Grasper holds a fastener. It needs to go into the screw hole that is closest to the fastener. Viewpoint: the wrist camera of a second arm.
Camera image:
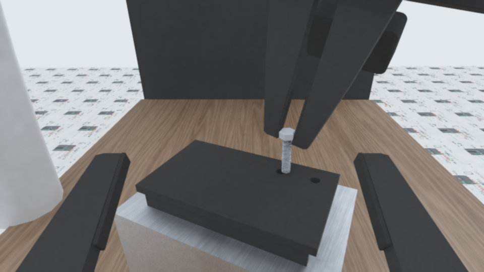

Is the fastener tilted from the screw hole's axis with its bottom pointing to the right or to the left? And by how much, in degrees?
1° right
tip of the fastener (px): x=285, y=170
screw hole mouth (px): x=280, y=171
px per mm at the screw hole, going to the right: 1.8
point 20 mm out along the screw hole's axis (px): x=282, y=140
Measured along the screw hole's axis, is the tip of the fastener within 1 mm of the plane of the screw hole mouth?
yes
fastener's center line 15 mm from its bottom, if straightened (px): x=287, y=148
